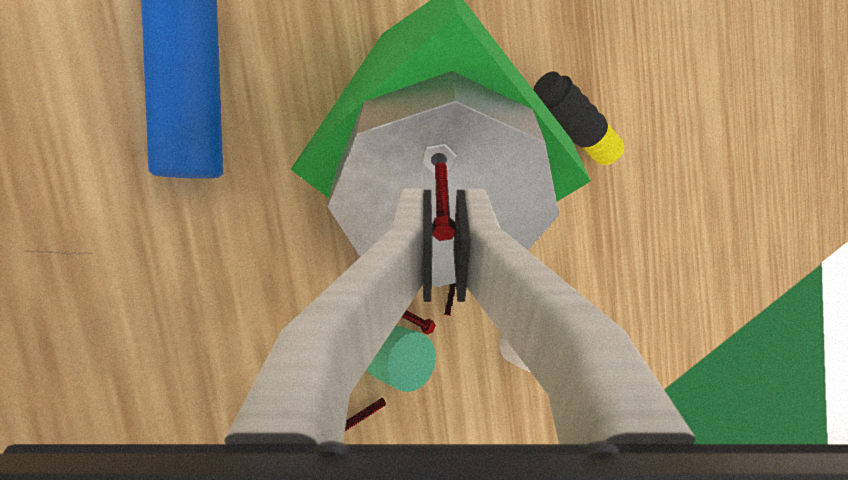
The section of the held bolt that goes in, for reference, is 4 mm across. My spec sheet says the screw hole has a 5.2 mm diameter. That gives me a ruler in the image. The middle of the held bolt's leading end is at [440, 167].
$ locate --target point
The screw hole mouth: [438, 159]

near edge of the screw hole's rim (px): [438, 152]

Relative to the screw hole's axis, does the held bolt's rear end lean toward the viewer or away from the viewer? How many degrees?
toward, 0.3°
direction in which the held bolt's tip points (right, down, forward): [0.00, -0.68, 0.73]
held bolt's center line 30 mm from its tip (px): [443, 228]

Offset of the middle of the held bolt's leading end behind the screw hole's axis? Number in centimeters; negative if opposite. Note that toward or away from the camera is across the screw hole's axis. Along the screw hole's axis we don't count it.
0.26
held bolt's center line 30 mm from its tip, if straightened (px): [444, 229]
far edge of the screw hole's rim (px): [439, 166]
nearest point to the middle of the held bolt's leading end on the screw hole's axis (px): [438, 160]
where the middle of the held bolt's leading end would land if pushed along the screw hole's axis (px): [440, 166]

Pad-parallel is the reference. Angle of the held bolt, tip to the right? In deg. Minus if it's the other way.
0.2
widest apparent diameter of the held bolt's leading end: 12 px
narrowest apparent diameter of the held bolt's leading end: 10 px
